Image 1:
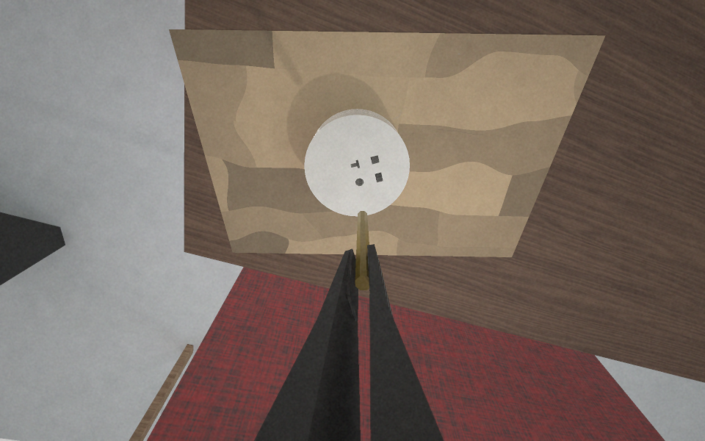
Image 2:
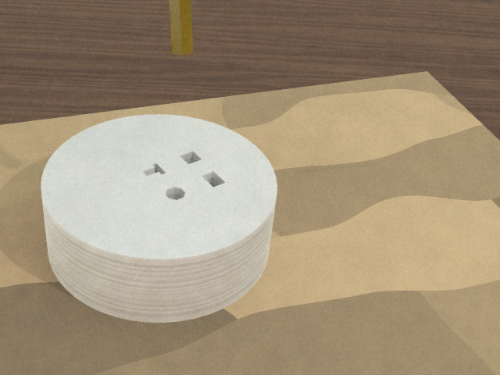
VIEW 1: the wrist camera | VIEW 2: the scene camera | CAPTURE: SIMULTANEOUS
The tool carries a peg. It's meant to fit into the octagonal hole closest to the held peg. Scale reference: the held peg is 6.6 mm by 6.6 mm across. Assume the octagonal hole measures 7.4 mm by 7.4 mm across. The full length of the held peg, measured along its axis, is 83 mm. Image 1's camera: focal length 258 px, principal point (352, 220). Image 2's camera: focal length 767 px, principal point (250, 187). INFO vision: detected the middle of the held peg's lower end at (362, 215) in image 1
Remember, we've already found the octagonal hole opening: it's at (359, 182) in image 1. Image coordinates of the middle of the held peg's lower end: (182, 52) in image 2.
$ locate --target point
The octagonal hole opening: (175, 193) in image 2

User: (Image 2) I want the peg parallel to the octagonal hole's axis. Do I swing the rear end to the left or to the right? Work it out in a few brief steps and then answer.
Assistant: Leading end at (182, 52)
10 mm back along its center line: (181, 23)
If it were straight, that would be at (183, 25)
The difference has a component of 2.4 px to the left
At about 3.03 px/mm, that's 2.4 / 3.03 = 0.8 mm
Its rear end leans asin(0.8 / 10) = 5° that way, so its leading end points to the right
So: Right

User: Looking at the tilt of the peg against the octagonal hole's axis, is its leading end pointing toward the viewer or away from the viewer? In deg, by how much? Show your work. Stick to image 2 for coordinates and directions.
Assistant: Leading end at (182, 52)
10 mm back along its center line: (181, 23)
If it were straight, that would be at (183, 25)
The difference has a component of 2.4 px away from the viewer
At about 1.37 px/mm, that's 2.4 / 1.37 = 1.8 mm
Its rear end leans asin(1.8 / 10) = 10° that way, so its leading end points toward the viewer
So: Toward, 10°

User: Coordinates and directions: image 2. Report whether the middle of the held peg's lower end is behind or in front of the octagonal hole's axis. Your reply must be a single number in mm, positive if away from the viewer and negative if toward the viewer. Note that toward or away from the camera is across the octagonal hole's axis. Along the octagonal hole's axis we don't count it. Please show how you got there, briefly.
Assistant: Image 2: leading end at (182, 52), octagonal hole at (175, 193)
Image 1: leading end at (362, 215), octagonal hole at (359, 182)
Let g be the gap along the axis, d the offset away from image 2's camera, and s the offset to the right in image 2
s ≈ 1.1 mm
In image 2 it looks 48.0 mm out along the axis: 0.78 g + 0.63 d = 48.0
In image 1 it looks 22.9 mm out along the axis: 0.38 g - 0.86 d + 0.33 s = 22.9
Solving: g = 61.0 mm, d = 0.7 mm
So: 0.7

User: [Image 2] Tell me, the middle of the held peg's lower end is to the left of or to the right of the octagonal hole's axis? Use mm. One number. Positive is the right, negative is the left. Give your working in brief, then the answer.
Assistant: Leading end at (182, 52), octagonal hole at (175, 193)
Gap along the axis ≈ 60.9 mm
Pushed straight in, it lands at (178, 191)
Its miss has a component of 2.8 px to the right
Scale that way ≈ 2.59 px/mm
Offset = 2.8 / 2.59 = 1.1 mm
So: 1.1
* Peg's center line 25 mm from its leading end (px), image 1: (362, 228)
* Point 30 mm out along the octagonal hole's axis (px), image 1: (360, 196)
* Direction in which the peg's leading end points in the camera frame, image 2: [0.01, 0.88, 0.48]
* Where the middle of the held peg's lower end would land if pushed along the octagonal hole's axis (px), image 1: (361, 181)
